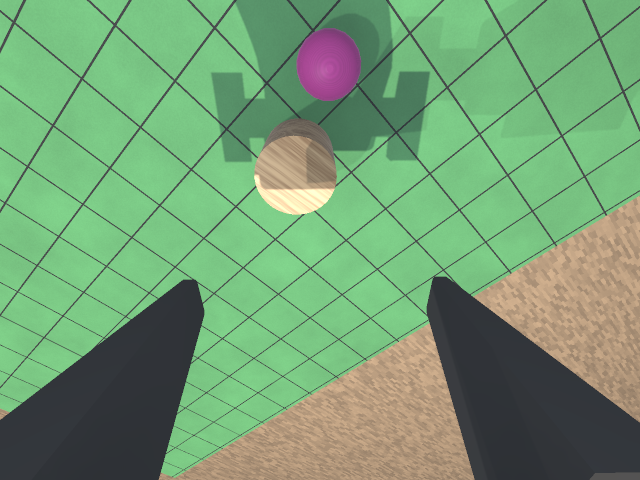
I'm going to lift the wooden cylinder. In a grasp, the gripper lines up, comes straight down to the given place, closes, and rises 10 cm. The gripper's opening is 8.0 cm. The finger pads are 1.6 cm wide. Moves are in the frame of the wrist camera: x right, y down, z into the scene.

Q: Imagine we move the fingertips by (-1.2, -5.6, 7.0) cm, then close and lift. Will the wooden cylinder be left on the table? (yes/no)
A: no

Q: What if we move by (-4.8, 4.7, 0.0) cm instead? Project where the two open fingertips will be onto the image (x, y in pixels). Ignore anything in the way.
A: (64, 429) and (293, 426)

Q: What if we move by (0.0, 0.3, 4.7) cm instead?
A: (235, 286) and (397, 284)

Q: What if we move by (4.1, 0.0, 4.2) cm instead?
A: (318, 281) and (485, 279)

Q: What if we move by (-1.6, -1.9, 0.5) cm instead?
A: (162, 240) and (382, 238)
